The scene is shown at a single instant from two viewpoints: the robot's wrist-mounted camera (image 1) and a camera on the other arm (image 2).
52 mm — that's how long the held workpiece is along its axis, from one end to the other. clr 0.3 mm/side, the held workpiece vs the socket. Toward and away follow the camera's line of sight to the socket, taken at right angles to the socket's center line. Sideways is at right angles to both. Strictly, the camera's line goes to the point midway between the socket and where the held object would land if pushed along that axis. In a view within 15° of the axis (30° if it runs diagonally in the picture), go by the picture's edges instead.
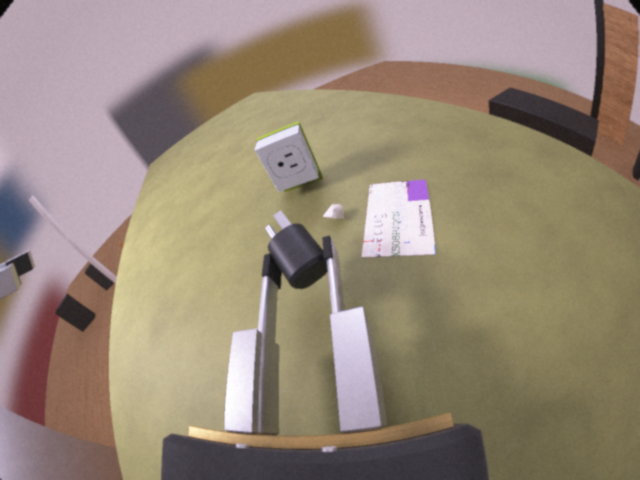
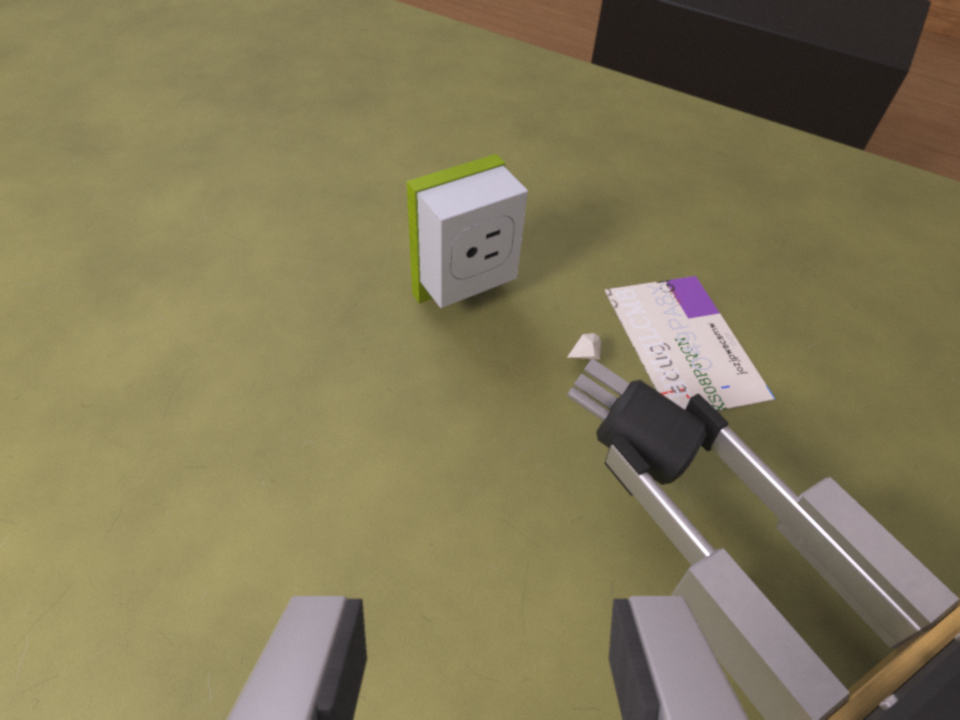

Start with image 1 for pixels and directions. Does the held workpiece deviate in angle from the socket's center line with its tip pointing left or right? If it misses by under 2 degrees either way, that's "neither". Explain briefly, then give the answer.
Tip at (274, 222)
50 mm back along its center line: (311, 273)
If it were straight, that would be at (270, 281)
The difference has a component of 41.0 px right
At about 1.71 px/mm, that's 41.0 / 1.71 = 24.0 mm
Its back end leans asin(24.0 / 50) = 29° that way, so its tip points left
Answer: Left

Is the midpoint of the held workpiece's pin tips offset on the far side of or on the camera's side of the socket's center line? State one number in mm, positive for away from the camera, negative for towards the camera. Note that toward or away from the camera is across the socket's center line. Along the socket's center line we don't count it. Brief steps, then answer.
Image 1: tip at (274, 222), socket at (286, 162)
Image 2: tip at (576, 380), socket at (482, 248)
Let g be the gap along the axis, d the offset away from image 1's camera, and s the offset to the right in image 1
s ≈ -4.4 mm
In image 1 it looks 42.9 mm out along the axis: 0.47 g + 0.88 d + 0.02 s = 42.9
In image 2 it looks 63.1 mm out along the axis: 0.78 g + 0.29 d + 0.56 s = 63.1
Solving: g = 82.2 mm, d = 4.9 mm
Answer: 4.9

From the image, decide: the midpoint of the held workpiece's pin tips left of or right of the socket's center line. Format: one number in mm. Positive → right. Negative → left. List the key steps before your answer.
Tip at (274, 222), socket at (286, 162)
Gap along the axis ≈ 82.4 mm
Pushed straight in, it lands at (281, 166)
Its miss has a component of 4.6 px left
Scale that way ≈ 1.03 px/mm
Offset = 4.6 / 1.03 = 4.5 mm
Answer: -4.5
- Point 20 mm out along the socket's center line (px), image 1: (285, 172)
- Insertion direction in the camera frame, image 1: [-0.07, -0.74, 0.67]
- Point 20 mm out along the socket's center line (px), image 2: (506, 275)
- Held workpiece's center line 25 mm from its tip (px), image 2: (629, 417)
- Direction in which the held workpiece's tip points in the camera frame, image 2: [-0.81, -0.57, 0.13]
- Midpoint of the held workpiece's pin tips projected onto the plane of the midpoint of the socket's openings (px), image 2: (471, 256)
